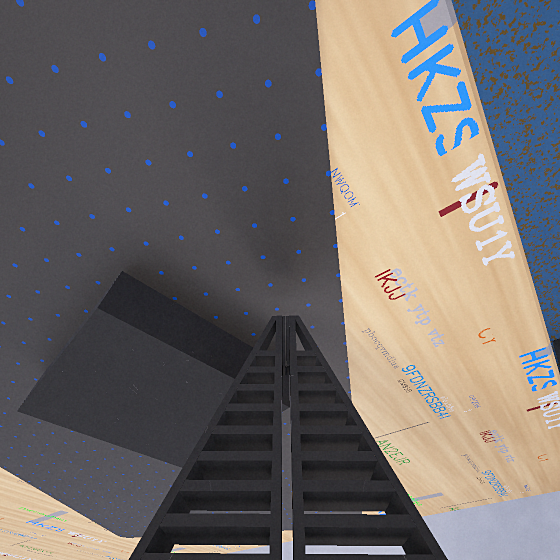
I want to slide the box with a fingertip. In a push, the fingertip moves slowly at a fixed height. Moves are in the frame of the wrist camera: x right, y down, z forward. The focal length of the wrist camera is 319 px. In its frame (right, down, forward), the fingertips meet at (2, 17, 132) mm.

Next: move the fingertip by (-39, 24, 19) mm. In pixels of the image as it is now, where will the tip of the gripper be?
(203, 366)

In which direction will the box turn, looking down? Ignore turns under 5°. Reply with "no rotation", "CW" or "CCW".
no rotation
